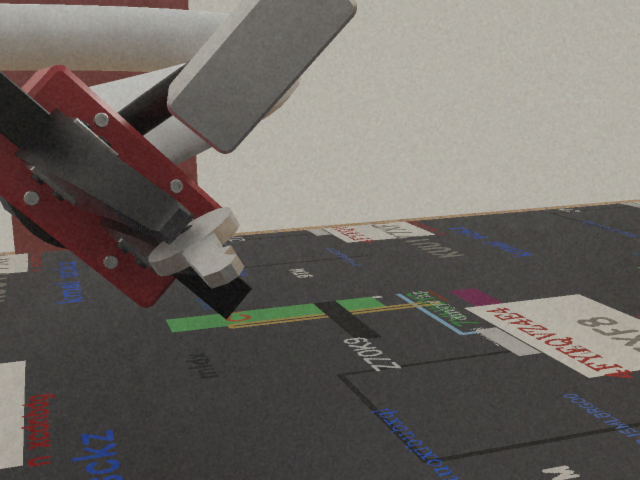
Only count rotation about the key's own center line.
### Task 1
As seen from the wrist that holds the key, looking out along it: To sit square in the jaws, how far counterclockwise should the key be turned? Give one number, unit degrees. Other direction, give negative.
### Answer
-16

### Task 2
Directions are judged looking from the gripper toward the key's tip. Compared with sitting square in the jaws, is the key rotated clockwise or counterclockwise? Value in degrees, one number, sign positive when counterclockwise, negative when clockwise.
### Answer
16

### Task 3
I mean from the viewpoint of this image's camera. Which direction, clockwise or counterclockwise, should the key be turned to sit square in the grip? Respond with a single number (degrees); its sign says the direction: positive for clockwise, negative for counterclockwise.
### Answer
-16
